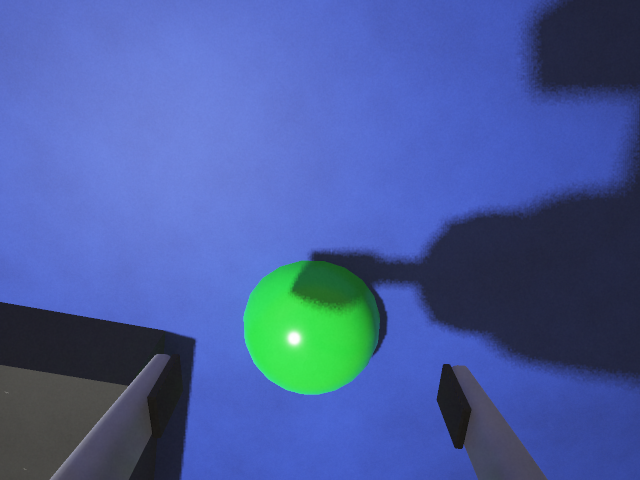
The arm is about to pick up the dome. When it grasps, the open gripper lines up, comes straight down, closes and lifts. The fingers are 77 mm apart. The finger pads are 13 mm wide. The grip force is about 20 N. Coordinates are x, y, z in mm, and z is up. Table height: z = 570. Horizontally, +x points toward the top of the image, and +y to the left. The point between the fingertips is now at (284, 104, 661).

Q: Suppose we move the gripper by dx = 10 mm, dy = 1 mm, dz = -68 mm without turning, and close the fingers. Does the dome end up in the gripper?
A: No.
